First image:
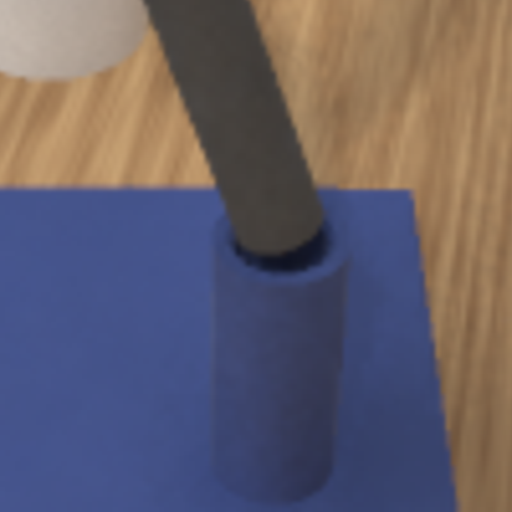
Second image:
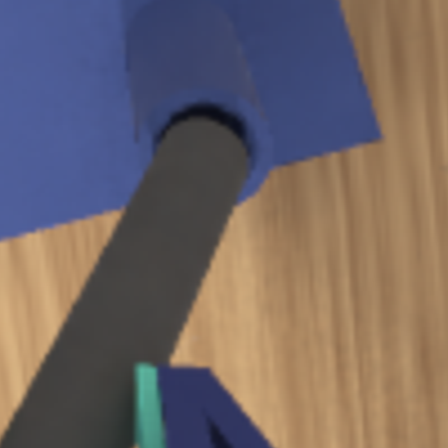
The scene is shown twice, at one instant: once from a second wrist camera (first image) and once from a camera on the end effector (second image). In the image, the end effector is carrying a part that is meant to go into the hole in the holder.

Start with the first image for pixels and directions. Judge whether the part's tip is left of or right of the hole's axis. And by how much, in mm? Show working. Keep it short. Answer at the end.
Tip at (281, 227), hole at (281, 237)
Gap along the axis ≈ 1.1 mm
Pushed straight in, it lands at (281, 237)
Its miss has a component of 0.2 px left
Scale that way ≈ 12.26 px/mm
Offset = 0.2 / 12.26 = 0.0 mm
Final answer: 0.0 mm
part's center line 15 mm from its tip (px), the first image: (228, 85)
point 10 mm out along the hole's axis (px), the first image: (286, 141)
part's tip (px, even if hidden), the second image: (205, 156)
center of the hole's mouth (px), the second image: (204, 150)
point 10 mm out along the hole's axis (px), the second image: (216, 200)
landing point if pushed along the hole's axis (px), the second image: (204, 150)
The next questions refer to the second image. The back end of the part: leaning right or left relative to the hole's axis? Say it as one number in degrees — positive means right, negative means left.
-18
